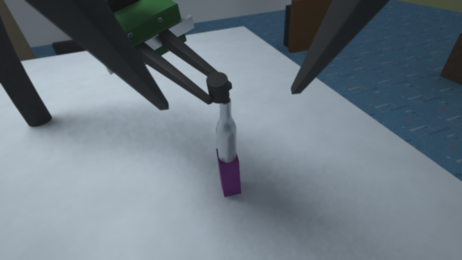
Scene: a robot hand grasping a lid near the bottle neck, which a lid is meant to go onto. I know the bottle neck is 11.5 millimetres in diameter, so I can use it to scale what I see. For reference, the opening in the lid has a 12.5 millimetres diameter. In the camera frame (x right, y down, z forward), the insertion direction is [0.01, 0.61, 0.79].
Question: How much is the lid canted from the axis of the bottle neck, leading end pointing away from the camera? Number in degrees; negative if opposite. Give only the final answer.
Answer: +2
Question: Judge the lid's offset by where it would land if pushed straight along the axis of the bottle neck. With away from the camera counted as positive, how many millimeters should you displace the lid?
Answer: 14.5 mm
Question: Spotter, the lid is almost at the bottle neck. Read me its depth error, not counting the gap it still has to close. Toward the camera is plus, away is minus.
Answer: +14.5 mm
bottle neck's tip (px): (225, 100)
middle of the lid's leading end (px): (219, 96)
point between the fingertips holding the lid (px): (221, 94)
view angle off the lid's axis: 44 deg
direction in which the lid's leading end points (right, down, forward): [0.07, 0.58, 0.81]
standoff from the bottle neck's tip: 20.0 mm
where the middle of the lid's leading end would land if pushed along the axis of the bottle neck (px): (220, 111)
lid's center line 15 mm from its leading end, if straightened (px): (218, 82)
